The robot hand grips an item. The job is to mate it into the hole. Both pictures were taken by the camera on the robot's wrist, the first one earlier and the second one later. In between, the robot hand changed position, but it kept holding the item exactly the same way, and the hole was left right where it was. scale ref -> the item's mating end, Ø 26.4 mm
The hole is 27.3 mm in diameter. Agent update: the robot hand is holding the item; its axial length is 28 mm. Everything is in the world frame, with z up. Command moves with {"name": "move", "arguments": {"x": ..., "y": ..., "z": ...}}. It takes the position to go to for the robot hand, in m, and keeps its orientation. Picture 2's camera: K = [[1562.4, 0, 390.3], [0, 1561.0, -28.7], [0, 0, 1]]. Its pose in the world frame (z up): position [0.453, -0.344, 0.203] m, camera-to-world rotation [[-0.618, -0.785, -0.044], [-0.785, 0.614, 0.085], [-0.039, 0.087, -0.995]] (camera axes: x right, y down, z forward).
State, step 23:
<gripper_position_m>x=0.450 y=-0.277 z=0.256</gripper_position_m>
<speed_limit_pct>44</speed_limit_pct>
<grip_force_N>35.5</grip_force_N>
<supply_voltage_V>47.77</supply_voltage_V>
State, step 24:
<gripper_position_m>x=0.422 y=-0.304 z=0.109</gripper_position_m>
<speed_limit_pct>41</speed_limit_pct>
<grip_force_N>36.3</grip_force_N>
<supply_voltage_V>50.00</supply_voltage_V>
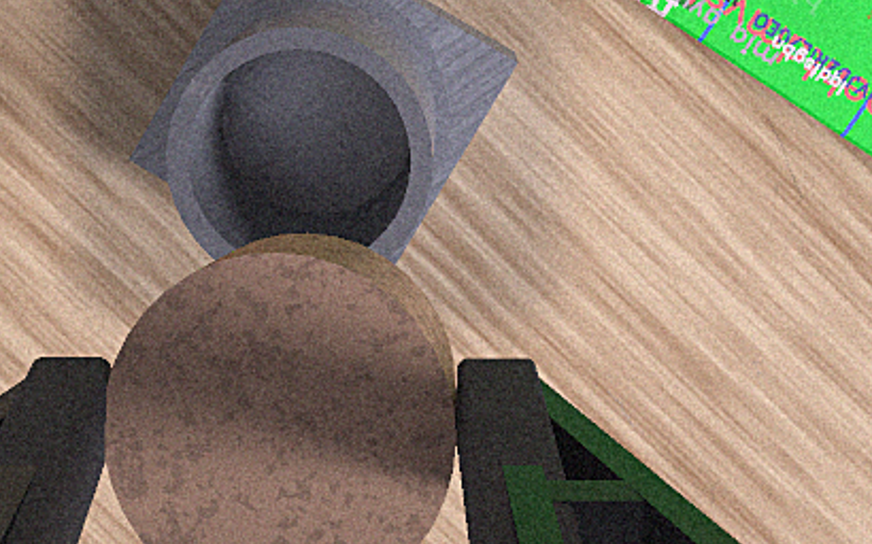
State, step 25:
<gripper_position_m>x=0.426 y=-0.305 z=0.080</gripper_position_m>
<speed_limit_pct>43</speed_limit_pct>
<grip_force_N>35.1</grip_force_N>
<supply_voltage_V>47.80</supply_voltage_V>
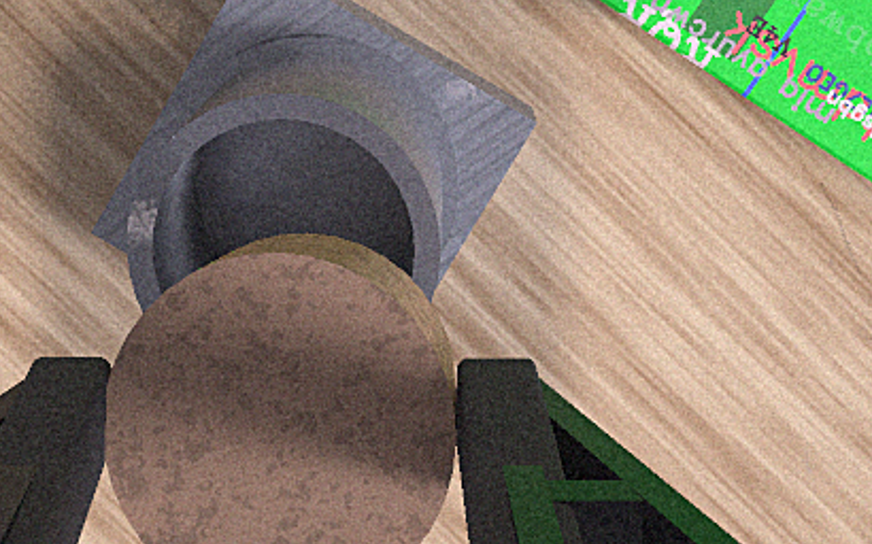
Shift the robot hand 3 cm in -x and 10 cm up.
{"name": "move", "arguments": {"x": 0.396, "y": -0.305, "z": 0.180}}
